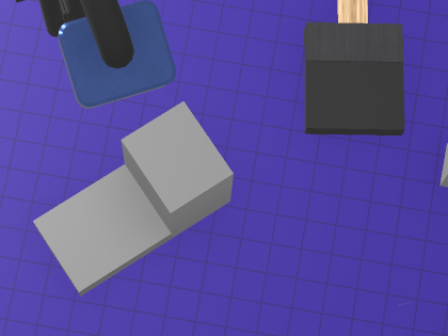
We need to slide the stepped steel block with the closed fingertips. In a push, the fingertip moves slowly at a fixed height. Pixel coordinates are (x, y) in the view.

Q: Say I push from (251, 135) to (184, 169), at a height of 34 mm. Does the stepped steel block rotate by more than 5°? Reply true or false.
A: false

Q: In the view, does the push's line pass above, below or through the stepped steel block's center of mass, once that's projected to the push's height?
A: Through it

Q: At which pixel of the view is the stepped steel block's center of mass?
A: (159, 185)
